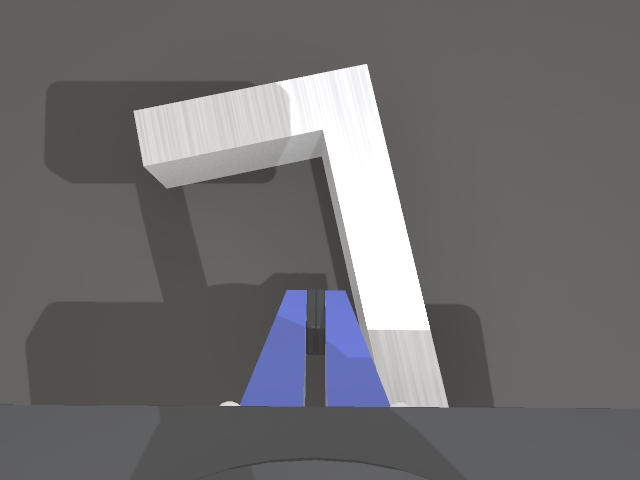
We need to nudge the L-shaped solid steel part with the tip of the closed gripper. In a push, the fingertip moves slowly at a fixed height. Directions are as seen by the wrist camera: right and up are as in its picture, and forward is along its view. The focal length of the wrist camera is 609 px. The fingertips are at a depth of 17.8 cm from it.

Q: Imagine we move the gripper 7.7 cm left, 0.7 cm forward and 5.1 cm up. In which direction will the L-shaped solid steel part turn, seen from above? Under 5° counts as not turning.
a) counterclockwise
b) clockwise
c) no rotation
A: c

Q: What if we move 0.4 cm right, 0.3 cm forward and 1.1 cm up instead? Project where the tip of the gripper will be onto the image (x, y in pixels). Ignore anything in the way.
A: [329, 266]

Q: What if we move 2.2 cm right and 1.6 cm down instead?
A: [390, 356]
